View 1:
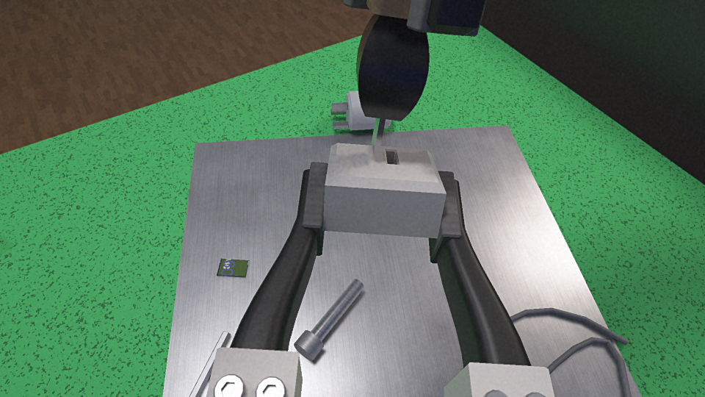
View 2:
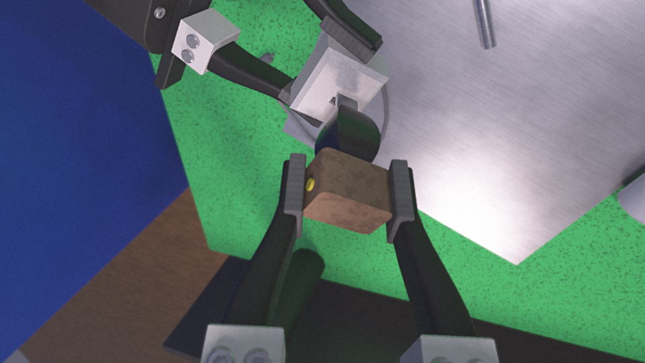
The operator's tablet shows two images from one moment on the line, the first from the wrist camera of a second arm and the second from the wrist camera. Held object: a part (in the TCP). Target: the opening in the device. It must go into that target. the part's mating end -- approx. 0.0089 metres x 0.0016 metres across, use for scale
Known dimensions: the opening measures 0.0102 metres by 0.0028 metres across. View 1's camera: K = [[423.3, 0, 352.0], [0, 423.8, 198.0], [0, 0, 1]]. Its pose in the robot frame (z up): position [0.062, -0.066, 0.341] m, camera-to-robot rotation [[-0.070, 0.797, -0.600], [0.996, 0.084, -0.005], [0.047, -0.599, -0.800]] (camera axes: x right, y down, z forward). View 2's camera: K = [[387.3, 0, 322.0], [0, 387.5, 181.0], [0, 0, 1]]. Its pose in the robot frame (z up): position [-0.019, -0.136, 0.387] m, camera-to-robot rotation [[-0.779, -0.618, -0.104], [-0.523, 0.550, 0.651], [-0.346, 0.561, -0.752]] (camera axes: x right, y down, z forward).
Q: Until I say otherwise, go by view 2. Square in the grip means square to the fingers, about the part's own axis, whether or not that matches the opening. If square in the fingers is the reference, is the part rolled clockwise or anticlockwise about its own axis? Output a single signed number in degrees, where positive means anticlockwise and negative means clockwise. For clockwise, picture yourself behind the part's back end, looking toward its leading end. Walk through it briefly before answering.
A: Across its leading end, its midline runs from [337, 94] to [355, 102]
Square in the fingers, that would run from [335, 97] to [357, 99]
So it's rolled about 25° clockwise
=> -25
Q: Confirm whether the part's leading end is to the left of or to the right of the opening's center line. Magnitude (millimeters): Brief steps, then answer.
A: Leading end at [346, 98], opening at [342, 104]
Gap along the axis ≈ 2.6 mm
Pushed straight in, it lands at [346, 94]
Its miss has a component of 4.4 px to the right
Scale that way ≈ 2.53 px/mm
Offset = 4.4 / 2.53 = 1.7 mm
=> 1.7 mm right
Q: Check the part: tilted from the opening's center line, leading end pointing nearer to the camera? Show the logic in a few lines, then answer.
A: If it were straight, the part would be seen about 38° from end-on
It's seen about 41° from end-on
Its back end leans 41 - 38 = 3° further from the camera, so its leading end points nearer to the camera
=> yes
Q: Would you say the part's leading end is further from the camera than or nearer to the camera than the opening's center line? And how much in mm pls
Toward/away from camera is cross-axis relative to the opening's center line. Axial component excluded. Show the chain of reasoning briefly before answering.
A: View 2: leading end at [346, 98], opening at [342, 104]
View 1: leading end at [375, 148], opening at [391, 156]
Let g be the gap along the axis, d the offset away from view 2's camera, and s the offset to the right in view 2
s ≈ 1.7 mm
In view 2 it looks -2.3 mm out along the axis: 0.63 g + 0.78 d - 0.01 s = -2.3
In view 1 it looks 1.6 mm out along the axis: 0.92 g + 0.26 d + 0.28 s = 1.6
Solving: g = 2.7 mm, d = -5.1 mm
=> 5.1 mm nearer
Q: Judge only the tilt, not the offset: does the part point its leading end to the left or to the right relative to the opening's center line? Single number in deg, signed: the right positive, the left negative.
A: 3
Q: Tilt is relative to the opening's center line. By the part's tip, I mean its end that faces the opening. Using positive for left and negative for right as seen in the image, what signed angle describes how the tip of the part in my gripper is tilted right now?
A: -3°
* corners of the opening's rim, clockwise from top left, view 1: [385, 149], [395, 150], [397, 164], [387, 163]
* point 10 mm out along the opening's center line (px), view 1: [395, 123]
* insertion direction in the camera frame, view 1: [-0.07, 0.87, 0.48]
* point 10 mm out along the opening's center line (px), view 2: [343, 121]
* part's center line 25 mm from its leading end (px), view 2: [346, 146]
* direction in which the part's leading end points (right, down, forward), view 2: [0.03, -0.80, 0.60]
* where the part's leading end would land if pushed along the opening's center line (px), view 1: [374, 157]
